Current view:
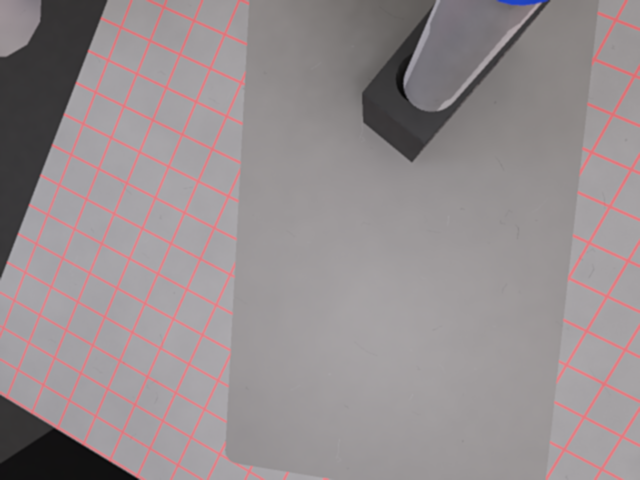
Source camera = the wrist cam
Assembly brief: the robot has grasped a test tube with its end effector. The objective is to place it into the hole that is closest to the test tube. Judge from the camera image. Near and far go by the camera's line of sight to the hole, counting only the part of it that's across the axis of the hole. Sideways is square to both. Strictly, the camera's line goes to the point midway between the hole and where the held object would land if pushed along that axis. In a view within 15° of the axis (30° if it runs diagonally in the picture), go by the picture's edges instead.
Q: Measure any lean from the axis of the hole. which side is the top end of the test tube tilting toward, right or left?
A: right
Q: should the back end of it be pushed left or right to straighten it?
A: left
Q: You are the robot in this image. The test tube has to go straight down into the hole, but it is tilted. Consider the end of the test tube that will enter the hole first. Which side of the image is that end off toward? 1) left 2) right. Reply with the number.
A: 1
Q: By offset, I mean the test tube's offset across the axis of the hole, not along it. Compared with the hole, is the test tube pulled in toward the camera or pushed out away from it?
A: Pulled in
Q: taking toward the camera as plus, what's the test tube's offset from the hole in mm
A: +7.4 mm
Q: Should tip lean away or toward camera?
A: away
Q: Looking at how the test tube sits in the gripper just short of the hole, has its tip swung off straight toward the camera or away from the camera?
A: Its tip has swung 3° toward the camera.
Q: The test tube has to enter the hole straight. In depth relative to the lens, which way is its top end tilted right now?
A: Away from the lens
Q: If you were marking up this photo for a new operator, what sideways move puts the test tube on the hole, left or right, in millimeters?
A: Left, 5.3 mm
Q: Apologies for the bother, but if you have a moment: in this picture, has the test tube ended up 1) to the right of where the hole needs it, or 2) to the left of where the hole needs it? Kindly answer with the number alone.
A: 1
